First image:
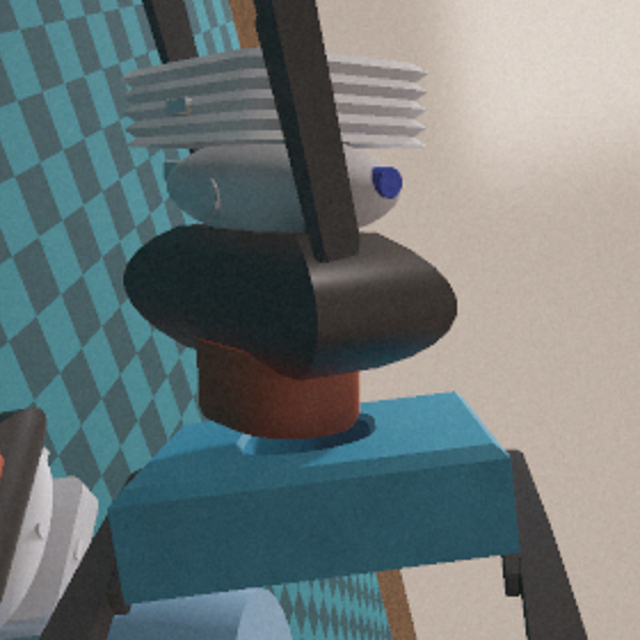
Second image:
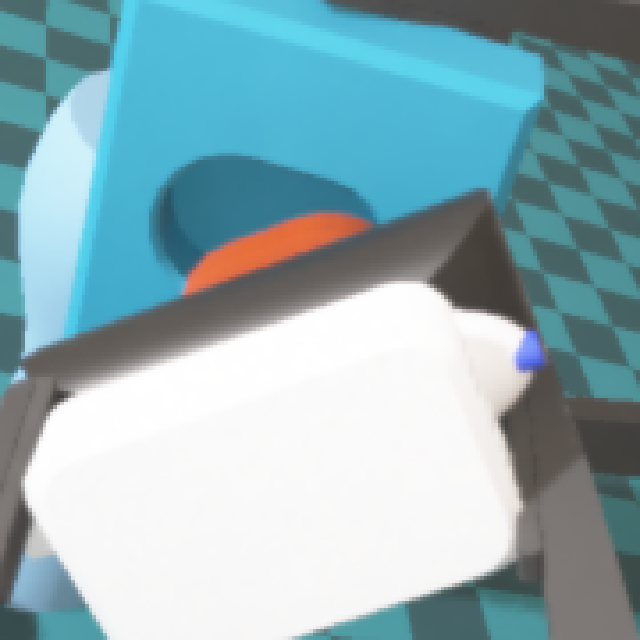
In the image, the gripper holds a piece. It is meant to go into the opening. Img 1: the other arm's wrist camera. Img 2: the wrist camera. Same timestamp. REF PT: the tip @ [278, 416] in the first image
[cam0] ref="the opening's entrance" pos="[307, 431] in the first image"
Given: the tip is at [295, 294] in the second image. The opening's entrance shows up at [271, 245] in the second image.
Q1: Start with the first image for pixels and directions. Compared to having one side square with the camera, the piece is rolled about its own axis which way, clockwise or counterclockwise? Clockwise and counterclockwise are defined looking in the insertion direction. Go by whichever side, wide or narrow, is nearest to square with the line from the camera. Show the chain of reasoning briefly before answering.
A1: Across its tip, its midline runs from [224, 426] to [327, 407]
Square to the camera, that would run from [216, 418] to [338, 414]
So it's rolled about 32° counterclockwise
Answer: counterclockwise
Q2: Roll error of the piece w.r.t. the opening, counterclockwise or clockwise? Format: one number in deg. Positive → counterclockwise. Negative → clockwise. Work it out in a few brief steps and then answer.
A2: Across its tip, its midline runs from [224, 426] to [327, 407]
Matched to the opening, that would run from [217, 417] to [338, 415]
So it's rolled about 36° counterclockwise
Answer: 36
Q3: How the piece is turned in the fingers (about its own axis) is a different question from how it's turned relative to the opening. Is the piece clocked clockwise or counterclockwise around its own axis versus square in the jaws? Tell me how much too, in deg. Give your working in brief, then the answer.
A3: Across its tip, its midline runs from [224, 426] to [327, 407]
Square in the fingers, that would run from [218, 422] to [335, 410]
So it's rolled about 17° counterclockwise
Answer: 17° counterclockwise
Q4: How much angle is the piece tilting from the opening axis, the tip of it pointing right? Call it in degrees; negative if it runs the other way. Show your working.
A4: Tip at [278, 416]
50 mm back along its center line: [267, 87]
If it were straight, that would be at [231, 92]
The difference has a component of 36.5 px right
At about 6.78 px/mm, that's 36.5 / 6.78 = 5.4 mm
Its tail end leans asin(5.4 / 50) = 6° that way, so its tip points left
Answer: -6
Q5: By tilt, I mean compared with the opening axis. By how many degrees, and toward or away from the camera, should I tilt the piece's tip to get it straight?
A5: 5 degrees, toward the camera.
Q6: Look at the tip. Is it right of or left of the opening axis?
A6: left
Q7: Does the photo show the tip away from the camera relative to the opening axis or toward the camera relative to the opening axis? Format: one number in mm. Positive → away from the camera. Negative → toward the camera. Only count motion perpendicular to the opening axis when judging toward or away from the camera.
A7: -4.4
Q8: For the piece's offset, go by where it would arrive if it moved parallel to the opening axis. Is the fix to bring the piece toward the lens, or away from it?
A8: Away from the lens, 4.4 mm.
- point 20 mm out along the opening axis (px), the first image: [290, 312]
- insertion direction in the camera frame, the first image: [0.11, 0.97, 0.20]
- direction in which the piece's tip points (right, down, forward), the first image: [-0.01, 0.96, 0.26]
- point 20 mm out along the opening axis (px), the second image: [247, 323]
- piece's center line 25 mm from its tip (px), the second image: [290, 385]
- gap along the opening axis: 4.0 mm
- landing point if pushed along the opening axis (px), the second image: [299, 279]
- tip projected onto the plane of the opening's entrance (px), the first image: [281, 440]
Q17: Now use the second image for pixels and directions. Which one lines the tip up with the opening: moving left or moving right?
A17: left
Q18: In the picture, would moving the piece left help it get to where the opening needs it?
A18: Yes
